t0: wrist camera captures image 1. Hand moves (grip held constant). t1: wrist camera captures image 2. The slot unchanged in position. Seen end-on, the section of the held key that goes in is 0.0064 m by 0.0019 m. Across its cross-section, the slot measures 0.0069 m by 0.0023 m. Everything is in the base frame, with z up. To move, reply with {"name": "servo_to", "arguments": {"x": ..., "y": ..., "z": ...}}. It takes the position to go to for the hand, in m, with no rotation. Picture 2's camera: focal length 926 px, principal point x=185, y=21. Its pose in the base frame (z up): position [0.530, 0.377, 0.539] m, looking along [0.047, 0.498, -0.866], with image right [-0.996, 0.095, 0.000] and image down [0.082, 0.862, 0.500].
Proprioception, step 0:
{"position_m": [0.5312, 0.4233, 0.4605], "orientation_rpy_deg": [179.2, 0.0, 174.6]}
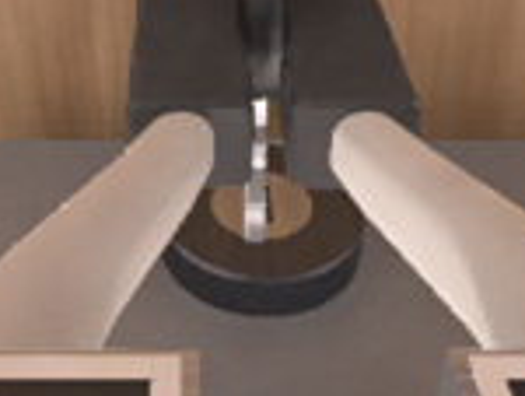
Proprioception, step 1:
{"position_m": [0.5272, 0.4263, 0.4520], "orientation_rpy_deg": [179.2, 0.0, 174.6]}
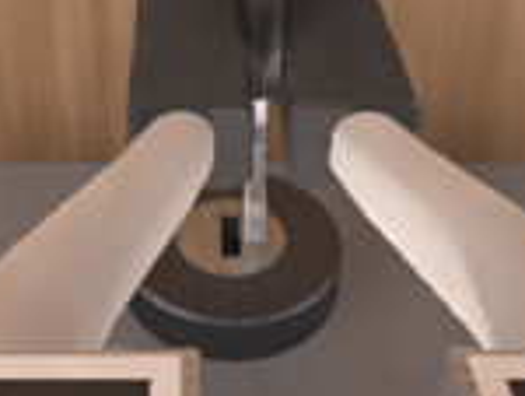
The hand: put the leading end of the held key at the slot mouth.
{"name": "servo_to", "arguments": {"x": 0.5299, "y": 0.4264, "z": 0.4514}}
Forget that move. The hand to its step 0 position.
{"name": "servo_to", "arguments": {"x": 0.5312, "y": 0.4233, "z": 0.4605}}
